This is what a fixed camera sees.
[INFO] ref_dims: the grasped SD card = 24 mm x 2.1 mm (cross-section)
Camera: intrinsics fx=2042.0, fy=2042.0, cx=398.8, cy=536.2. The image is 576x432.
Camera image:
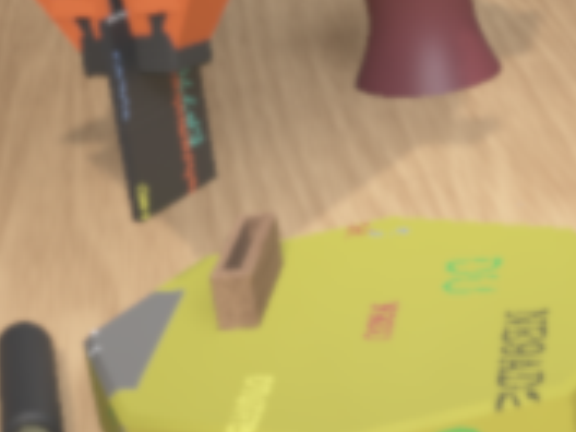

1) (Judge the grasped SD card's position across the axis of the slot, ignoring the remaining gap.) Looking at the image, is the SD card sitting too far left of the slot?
Yes
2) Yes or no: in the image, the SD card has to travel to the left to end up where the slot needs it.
No
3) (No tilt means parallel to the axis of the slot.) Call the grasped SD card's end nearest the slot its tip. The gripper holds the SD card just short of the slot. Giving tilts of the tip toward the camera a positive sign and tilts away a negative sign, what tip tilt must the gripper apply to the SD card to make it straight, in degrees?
-2.5°
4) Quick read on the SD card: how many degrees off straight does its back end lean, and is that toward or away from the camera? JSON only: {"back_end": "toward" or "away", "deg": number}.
{"back_end": "away", "deg": 2.5}
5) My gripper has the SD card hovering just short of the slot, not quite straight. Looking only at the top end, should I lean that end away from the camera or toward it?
Toward the camera.
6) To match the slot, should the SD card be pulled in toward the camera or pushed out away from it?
Pulled in
